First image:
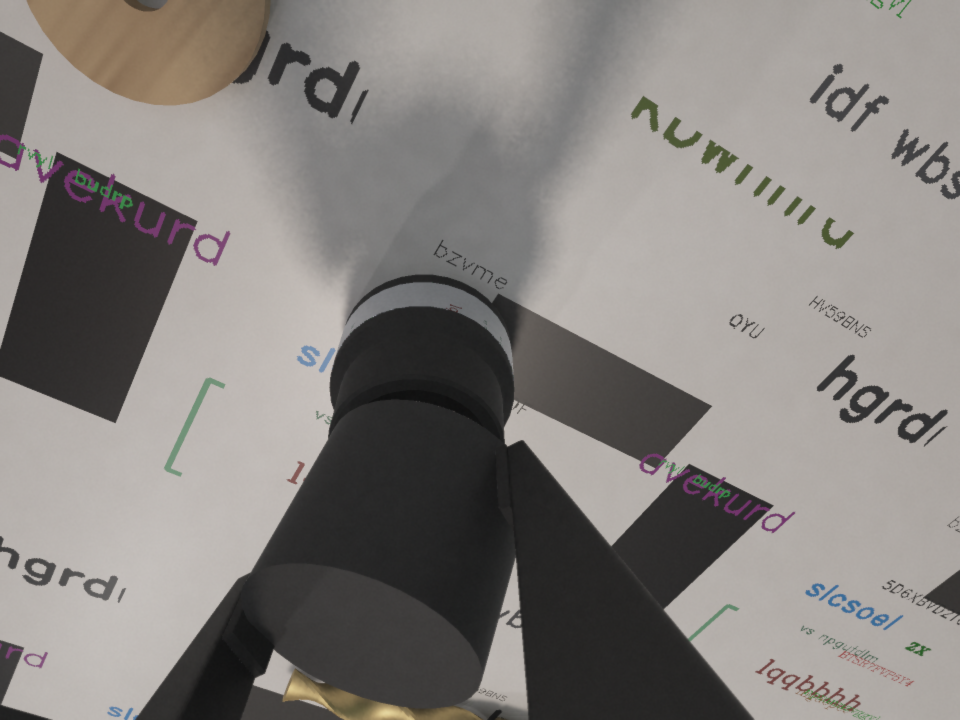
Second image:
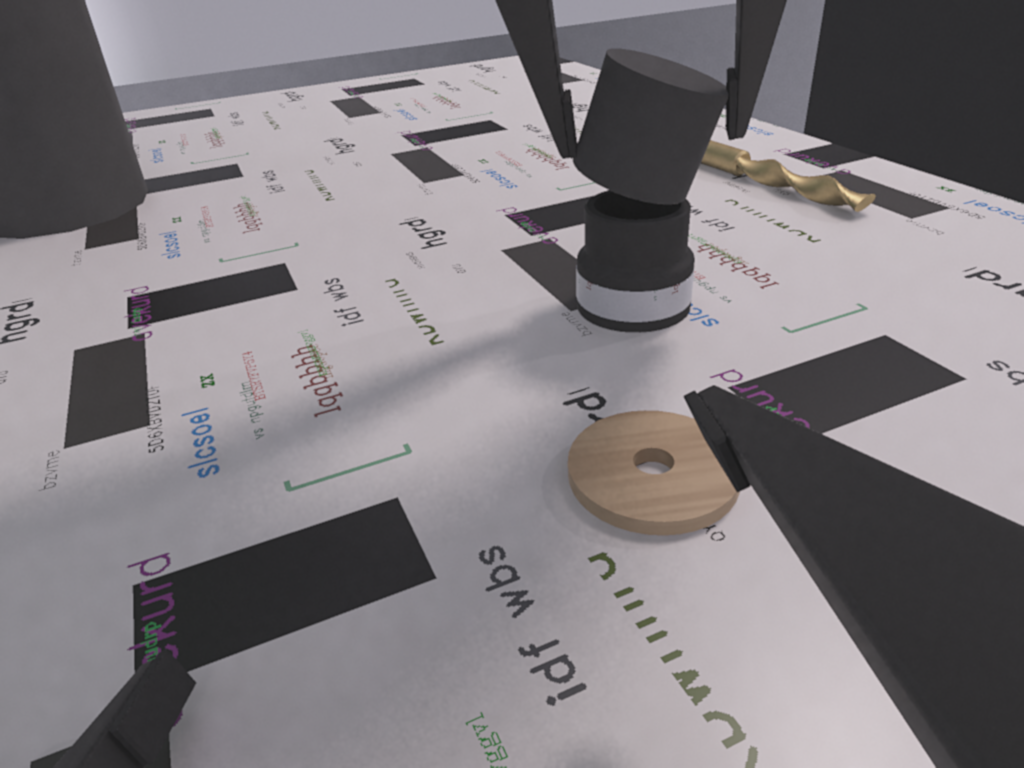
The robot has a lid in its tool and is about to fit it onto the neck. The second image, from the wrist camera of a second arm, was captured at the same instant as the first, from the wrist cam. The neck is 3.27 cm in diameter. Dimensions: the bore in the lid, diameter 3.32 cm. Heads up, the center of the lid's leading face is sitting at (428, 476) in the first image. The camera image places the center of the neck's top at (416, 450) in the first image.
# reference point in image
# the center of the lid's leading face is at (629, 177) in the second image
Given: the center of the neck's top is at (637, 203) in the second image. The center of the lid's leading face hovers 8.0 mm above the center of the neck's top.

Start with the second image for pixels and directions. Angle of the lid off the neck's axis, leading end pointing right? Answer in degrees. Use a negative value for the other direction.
-18

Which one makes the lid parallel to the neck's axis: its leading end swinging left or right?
right
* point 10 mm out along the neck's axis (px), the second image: (638, 171)
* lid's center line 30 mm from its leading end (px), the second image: (665, 77)
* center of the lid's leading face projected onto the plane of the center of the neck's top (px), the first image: (430, 447)
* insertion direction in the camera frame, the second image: [0.06, 0.83, 0.56]

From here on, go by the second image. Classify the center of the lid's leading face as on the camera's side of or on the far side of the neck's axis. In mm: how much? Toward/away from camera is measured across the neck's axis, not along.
far side, 0.6 mm
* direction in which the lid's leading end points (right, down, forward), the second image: [-0.25, 0.79, 0.56]
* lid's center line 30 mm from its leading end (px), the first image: (363, 630)
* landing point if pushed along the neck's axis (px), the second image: (628, 202)

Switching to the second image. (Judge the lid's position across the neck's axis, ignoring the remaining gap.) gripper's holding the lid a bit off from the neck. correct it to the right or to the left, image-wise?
to the right

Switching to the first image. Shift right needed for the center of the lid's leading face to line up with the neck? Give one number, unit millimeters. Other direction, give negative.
-2.6

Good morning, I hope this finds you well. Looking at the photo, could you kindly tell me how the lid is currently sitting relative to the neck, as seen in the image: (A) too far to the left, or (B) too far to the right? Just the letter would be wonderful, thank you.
B
